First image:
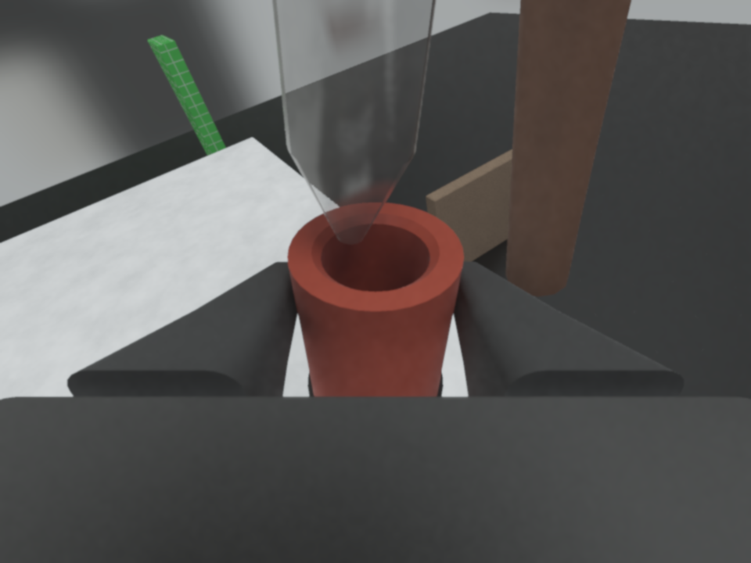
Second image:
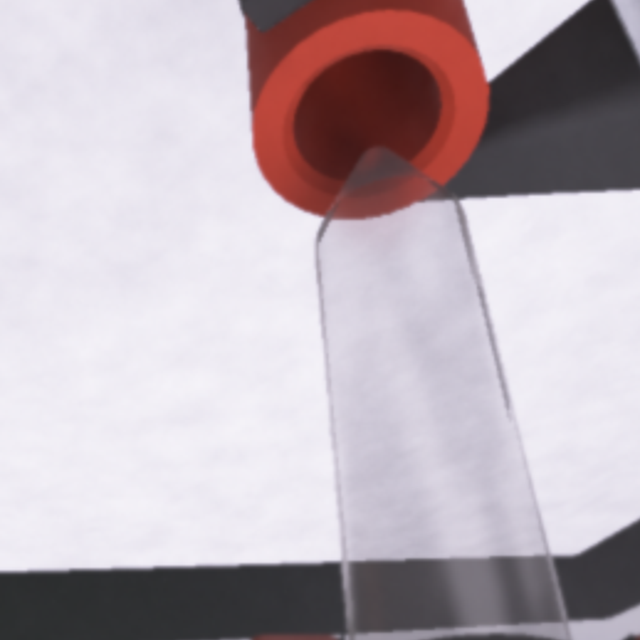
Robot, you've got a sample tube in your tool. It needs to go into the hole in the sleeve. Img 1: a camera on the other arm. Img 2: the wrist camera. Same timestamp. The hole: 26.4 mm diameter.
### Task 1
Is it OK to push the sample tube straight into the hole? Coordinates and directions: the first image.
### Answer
Not yet. Swing the sample tube's back end 3° left, pivoting on its tip. Shift the sample tube 5.9 mm right and 2.2 mm closer to the camera. Then slide it straight in.
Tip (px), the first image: (350, 236)
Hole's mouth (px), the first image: (375, 247)
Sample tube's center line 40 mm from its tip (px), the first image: (353, 44)
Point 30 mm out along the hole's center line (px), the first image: (375, 119)
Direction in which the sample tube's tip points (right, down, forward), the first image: [-0.06, 0.73, 0.69]
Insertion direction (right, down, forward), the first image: [0.00, 0.74, 0.67]
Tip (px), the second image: (376, 162)
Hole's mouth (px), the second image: (367, 127)
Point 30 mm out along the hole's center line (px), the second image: (387, 243)
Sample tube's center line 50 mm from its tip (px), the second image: (409, 358)
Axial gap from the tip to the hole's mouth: 2.0 mm
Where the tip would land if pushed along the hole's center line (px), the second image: (375, 155)
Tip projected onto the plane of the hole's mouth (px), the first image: (350, 242)
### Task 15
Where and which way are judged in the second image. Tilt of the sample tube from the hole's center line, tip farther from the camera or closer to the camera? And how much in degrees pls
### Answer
Farther, 4°
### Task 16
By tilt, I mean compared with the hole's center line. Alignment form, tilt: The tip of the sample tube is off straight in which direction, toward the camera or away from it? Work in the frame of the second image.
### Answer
The tip is off straight by 4° away from the camera.
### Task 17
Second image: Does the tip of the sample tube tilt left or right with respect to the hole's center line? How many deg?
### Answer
0°
